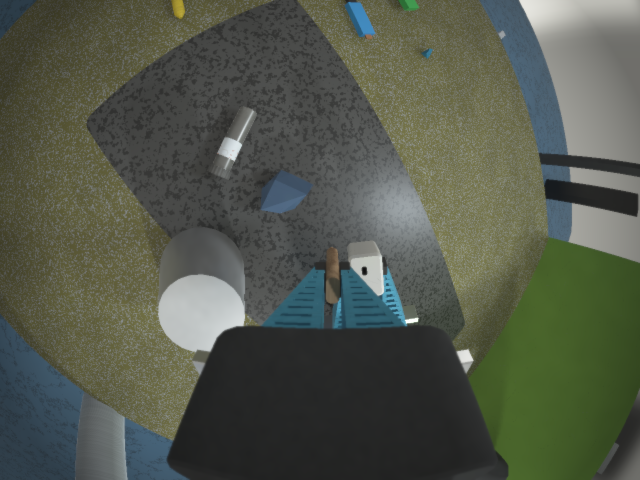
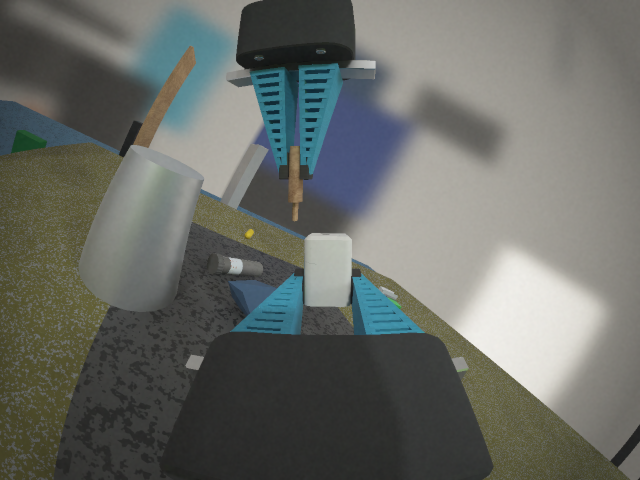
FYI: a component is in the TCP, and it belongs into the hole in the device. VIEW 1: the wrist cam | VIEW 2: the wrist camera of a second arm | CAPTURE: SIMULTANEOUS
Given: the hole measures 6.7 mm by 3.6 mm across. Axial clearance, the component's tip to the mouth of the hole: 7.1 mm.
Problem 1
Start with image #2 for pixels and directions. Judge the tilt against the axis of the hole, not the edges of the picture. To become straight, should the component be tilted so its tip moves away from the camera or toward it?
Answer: It should be tilted so its tip moves toward the camera.
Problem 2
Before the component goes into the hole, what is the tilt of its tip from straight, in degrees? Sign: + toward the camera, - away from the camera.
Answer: -9°
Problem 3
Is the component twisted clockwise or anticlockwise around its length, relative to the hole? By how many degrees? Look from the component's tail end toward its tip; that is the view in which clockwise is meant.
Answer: Can't tell exactly from this view: somewhere between 25° clockwise and 3° anticlockwise. I'd look again from closer, or from another side.
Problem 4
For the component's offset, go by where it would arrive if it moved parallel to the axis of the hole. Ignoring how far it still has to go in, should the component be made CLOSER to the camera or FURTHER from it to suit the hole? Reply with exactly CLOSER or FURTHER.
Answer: CLOSER
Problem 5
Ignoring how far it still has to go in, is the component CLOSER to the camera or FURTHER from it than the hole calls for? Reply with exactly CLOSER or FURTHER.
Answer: FURTHER
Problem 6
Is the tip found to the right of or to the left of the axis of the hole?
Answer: Left
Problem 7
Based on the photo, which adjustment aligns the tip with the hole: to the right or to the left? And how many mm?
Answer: 18 mm right
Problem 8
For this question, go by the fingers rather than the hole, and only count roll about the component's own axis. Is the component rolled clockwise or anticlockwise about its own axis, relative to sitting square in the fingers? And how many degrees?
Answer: Hard to tell from this view: probably between 23° clockwise and 5° anticlockwise. I'd look again from closer, or from another side.
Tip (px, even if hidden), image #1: (331, 250)
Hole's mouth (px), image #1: (364, 271)
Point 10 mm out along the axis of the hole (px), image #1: (365, 276)
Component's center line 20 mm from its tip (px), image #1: (332, 266)
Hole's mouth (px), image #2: (326, 234)
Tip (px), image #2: (294, 220)
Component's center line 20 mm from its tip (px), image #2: (295, 187)
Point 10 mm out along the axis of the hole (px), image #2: (326, 215)
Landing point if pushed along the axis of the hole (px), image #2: (294, 232)
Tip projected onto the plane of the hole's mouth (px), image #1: (332, 247)
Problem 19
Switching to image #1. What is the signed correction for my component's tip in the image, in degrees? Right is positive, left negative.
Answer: 3°
